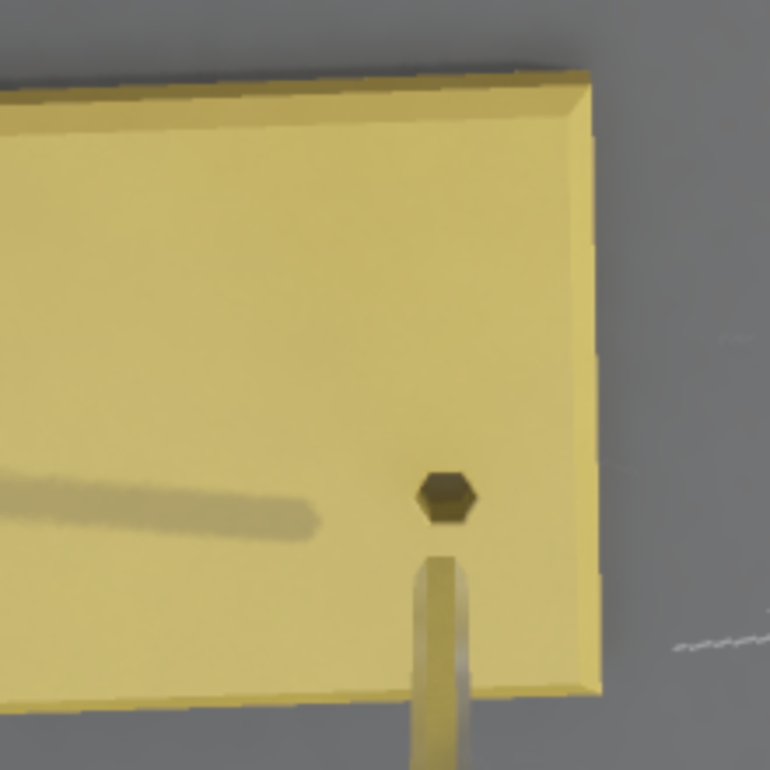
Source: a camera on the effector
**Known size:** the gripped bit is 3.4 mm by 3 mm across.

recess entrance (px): (445, 498)
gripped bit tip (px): (440, 576)
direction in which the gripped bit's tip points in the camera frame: [0.00, -0.42, 0.91]
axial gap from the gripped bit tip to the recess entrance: 7.3 mm
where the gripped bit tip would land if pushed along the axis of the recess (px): (440, 533)

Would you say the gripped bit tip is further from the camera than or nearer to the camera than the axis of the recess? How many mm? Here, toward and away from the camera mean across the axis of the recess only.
further, 2.4 mm

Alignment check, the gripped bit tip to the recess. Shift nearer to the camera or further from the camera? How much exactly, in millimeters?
nearer, 2.4 mm
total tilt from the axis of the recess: 0.0°
